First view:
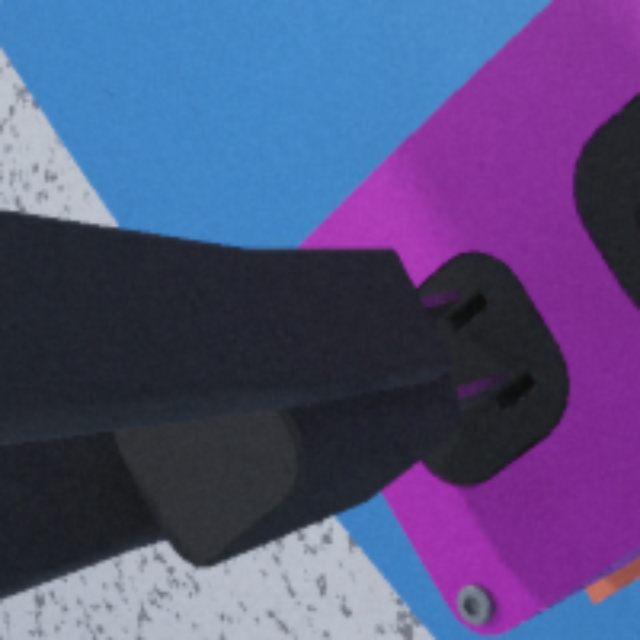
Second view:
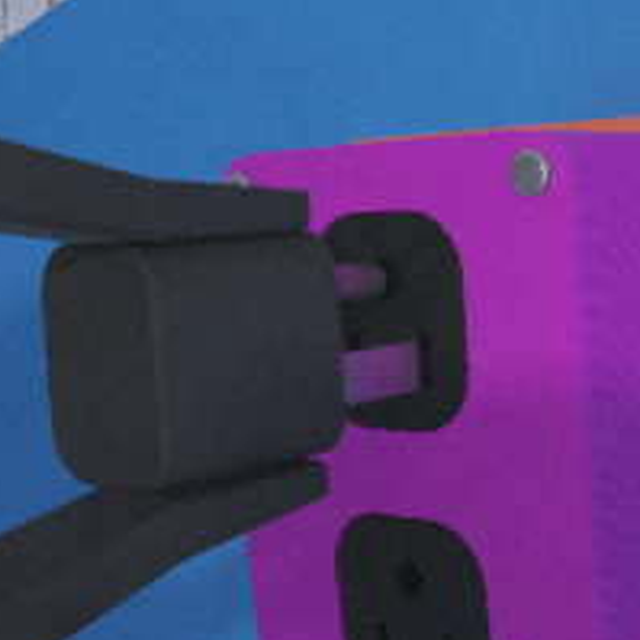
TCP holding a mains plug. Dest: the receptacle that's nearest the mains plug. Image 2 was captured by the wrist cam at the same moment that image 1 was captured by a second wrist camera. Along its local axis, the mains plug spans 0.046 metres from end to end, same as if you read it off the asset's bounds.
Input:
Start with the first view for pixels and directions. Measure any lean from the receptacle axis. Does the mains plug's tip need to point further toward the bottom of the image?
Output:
Yes
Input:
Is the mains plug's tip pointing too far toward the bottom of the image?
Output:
No
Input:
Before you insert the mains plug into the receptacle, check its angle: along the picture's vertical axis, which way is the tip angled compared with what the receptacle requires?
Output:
Up
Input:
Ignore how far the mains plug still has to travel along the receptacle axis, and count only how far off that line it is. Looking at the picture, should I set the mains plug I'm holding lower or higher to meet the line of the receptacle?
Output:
lower
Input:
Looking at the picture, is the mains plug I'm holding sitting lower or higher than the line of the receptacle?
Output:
higher
